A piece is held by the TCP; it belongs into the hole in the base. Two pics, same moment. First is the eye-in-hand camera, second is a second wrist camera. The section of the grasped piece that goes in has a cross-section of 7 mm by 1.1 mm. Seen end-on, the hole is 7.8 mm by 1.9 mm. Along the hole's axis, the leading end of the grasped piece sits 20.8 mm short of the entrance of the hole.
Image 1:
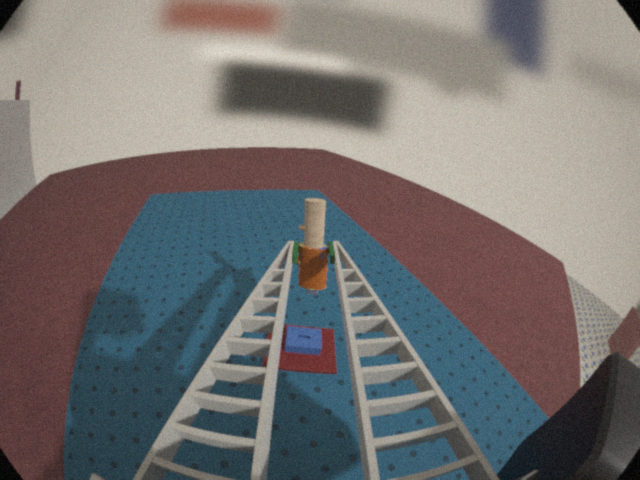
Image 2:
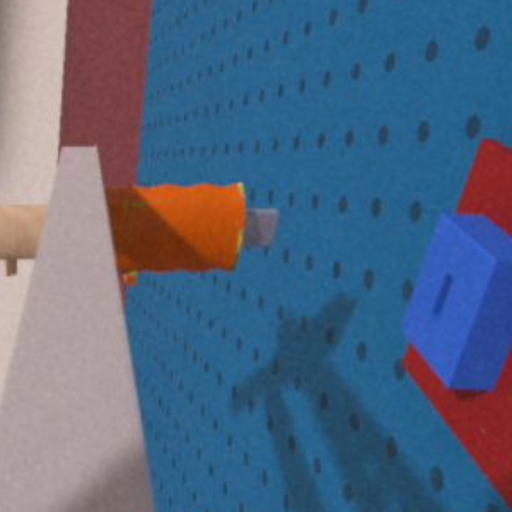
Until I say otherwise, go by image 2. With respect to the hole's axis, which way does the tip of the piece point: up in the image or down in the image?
Up
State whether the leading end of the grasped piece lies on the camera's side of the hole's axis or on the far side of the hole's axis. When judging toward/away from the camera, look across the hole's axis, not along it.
Far side
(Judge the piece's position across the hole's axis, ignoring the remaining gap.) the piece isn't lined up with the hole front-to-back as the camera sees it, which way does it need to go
forward, toward the camera
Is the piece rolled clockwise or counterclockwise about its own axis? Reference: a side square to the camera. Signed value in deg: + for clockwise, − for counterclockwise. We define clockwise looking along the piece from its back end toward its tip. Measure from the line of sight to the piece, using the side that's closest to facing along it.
35
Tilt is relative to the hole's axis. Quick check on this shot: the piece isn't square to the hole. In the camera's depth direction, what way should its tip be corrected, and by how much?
Away from the camera, 3°
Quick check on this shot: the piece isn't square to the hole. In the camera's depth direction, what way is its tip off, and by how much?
Toward the camera, 3°
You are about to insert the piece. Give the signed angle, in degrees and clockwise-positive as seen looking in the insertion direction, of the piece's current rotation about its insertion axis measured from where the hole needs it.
+9°
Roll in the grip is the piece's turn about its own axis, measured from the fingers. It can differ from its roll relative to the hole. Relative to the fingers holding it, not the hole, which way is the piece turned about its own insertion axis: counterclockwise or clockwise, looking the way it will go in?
Clockwise
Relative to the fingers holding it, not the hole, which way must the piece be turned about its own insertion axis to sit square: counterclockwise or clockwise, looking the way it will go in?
Counterclockwise
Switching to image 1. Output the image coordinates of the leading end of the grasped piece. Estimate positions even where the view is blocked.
(311, 293)
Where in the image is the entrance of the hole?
(304, 336)
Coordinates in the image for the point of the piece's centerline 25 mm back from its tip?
(313, 257)
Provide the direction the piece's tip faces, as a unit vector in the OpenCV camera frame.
[-0.05, 0.88, 0.48]
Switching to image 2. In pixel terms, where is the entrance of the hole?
(441, 297)
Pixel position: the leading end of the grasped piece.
(274, 227)
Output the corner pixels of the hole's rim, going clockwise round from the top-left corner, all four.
(446, 271), (453, 278), (436, 323), (430, 316)
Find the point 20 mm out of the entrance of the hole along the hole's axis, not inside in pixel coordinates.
(312, 289)
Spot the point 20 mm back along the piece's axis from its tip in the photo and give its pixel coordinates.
(150, 230)
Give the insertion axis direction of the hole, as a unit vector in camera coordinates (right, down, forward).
[0.99, 0.08, 0.15]
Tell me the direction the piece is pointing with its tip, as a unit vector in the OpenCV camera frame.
[1.00, -0.02, 0.10]
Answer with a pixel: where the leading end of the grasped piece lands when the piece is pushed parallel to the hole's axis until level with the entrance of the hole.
(395, 237)
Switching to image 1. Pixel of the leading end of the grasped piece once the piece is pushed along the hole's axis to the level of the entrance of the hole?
(307, 317)
